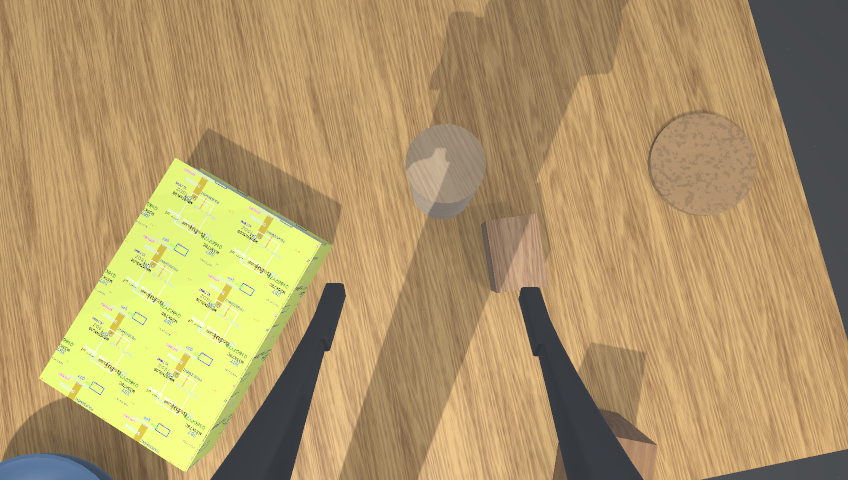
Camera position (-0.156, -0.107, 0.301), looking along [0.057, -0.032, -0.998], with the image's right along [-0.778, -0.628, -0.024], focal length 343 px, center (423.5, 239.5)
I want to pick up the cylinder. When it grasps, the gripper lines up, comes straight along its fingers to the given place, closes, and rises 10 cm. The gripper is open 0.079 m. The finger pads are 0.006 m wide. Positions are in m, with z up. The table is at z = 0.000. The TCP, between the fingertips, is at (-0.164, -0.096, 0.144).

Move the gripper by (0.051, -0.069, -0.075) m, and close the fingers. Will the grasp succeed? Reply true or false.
true
